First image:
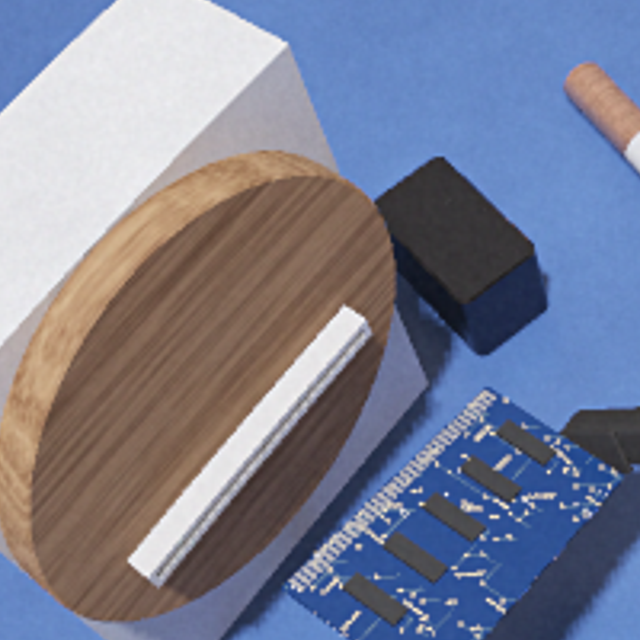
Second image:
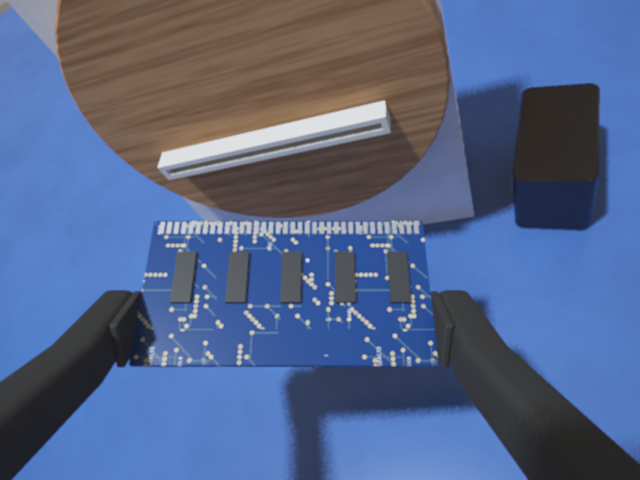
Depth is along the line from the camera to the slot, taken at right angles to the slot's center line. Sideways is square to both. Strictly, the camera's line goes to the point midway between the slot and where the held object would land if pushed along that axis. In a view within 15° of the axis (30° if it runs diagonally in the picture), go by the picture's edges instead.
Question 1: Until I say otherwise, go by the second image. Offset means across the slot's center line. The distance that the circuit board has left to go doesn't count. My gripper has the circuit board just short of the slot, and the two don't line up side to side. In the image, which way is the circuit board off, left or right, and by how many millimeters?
Right, 9 mm

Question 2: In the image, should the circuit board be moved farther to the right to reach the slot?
No

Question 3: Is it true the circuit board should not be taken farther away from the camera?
No

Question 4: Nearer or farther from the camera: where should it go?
farther

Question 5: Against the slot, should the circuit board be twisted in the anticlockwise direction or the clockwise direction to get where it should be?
anticlockwise

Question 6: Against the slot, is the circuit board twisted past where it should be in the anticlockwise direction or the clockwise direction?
clockwise

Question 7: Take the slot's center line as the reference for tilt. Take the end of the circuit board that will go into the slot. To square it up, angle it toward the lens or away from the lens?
Away from the lens

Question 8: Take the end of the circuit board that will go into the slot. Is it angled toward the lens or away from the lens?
Toward the lens

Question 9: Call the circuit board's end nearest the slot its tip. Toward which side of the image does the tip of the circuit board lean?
Left

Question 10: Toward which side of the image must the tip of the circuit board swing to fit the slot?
Right
